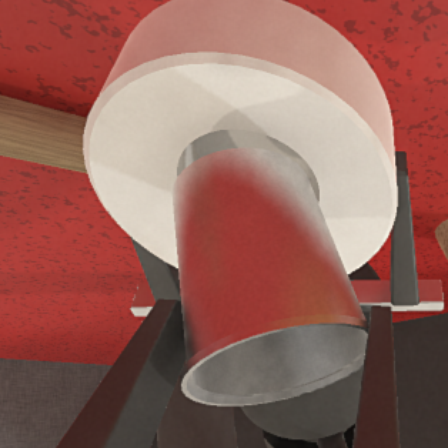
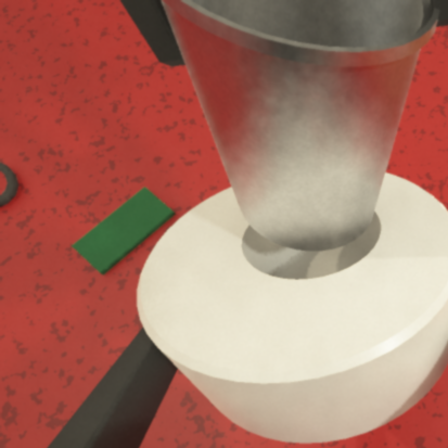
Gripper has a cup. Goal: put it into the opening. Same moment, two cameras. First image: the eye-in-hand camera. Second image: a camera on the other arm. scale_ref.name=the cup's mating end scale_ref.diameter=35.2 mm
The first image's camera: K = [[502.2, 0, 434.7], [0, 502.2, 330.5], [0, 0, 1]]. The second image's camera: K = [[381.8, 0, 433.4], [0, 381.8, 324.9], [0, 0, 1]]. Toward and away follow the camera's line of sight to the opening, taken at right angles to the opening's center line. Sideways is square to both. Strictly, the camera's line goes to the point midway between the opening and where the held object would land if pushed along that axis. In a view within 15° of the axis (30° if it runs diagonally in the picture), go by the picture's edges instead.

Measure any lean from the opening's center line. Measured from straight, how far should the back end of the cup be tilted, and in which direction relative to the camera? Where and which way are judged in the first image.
6°, toward the camera
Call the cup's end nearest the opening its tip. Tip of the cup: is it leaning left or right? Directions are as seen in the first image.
Left.
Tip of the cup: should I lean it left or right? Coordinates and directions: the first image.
Right.
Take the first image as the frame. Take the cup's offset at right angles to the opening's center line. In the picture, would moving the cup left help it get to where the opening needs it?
No
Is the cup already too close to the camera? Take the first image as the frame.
Yes
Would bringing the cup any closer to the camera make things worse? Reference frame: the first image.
Yes
